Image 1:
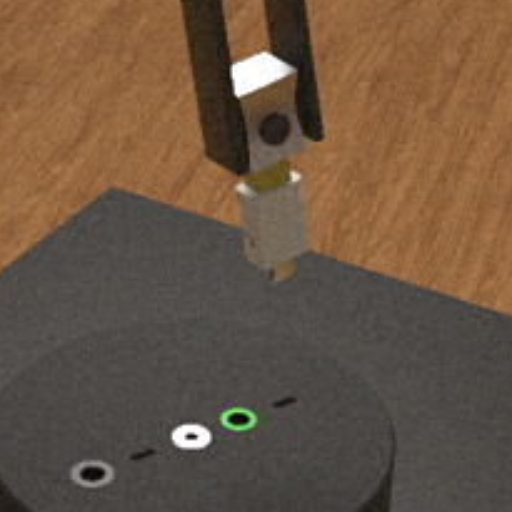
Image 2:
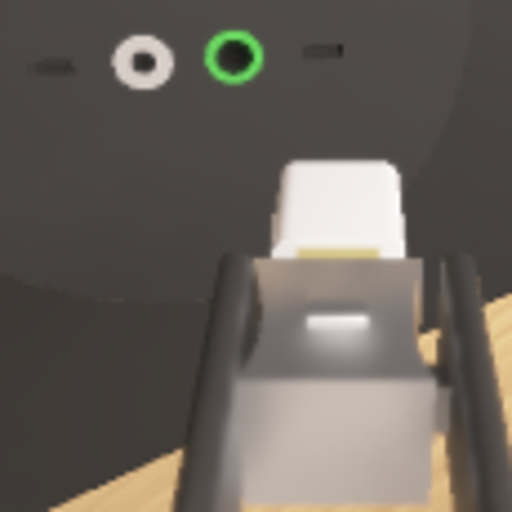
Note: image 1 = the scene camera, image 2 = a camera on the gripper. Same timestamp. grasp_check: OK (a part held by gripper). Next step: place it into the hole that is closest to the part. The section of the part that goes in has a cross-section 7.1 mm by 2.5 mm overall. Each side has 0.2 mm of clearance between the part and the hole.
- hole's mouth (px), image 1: [284, 402]
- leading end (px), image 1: [282, 276]
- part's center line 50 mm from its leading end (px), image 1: [258, 120]
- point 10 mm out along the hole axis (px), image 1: [286, 373]
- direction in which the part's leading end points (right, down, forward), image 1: [0.11, 0.92, 0.38]
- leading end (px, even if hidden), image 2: [340, 172]
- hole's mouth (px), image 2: [322, 52]
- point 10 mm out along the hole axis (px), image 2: [330, 77]
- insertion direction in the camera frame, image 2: [-0.15, -0.60, 0.78]
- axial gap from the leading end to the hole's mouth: 43.0 mm
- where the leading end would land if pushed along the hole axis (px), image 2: [305, 49]
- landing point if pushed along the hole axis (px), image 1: [273, 404]
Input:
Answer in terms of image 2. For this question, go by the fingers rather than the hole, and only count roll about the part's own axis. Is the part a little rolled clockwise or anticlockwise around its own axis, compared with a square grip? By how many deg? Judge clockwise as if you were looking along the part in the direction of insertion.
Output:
Unclear from this view: probably between 8° clockwise and 20° anticlockwise. I'd look again from closer, or from another side.
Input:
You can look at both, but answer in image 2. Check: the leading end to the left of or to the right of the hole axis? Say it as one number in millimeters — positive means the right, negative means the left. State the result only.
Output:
-2.9
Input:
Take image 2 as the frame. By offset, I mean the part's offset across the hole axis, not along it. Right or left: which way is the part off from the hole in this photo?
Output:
It's off to the left.
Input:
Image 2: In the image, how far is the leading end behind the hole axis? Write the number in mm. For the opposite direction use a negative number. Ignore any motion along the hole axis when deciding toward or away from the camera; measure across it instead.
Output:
-1.6
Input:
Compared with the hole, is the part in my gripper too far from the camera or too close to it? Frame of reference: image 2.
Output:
It's too close to the camera.
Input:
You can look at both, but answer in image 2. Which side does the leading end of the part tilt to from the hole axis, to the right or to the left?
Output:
right
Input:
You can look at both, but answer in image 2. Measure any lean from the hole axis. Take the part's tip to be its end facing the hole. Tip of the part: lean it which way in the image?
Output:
Left
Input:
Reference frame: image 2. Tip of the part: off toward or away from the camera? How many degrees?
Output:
Away, 8°
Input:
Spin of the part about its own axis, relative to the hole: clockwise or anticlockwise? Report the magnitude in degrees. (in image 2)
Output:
Can't tell exactly from this view: probably between 5° clockwise and 23° anticlockwise. A closer look or another angle would help.
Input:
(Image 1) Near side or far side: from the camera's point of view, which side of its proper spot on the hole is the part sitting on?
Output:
Near side
